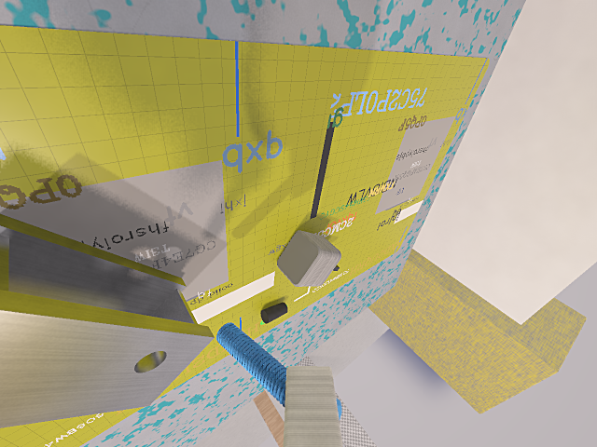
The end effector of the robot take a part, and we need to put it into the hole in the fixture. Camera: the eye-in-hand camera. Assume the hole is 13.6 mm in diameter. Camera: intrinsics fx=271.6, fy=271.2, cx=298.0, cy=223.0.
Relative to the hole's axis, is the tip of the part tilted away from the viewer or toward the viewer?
away
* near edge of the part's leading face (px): (222, 325)
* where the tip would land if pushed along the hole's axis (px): (222, 327)
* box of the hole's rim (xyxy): [134, 350, 166, 372]
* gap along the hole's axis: 3 mm
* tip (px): (225, 332)

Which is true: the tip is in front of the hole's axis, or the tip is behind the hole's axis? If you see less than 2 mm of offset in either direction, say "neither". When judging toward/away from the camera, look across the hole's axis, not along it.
behind

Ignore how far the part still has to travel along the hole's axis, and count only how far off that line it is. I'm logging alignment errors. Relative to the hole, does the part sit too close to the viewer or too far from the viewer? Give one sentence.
It sits too far from the viewer.
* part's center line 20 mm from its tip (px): (248, 353)

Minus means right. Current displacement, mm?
-35 mm
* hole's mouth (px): (151, 361)
